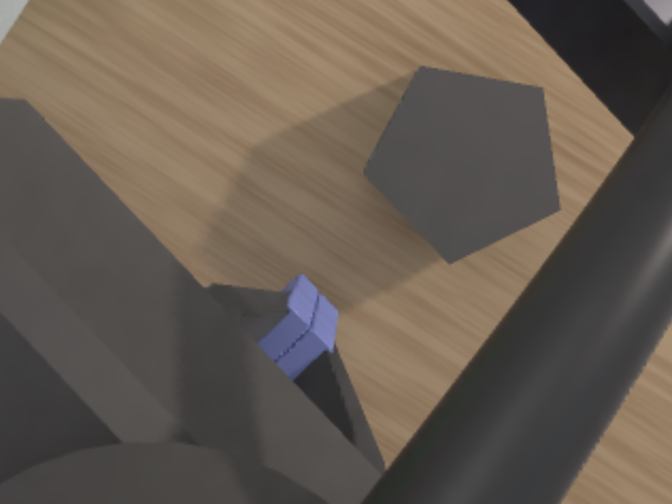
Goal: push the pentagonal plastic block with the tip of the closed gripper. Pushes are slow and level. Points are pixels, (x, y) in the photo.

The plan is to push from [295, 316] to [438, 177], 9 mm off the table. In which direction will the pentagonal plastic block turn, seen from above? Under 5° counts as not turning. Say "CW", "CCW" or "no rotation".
no rotation
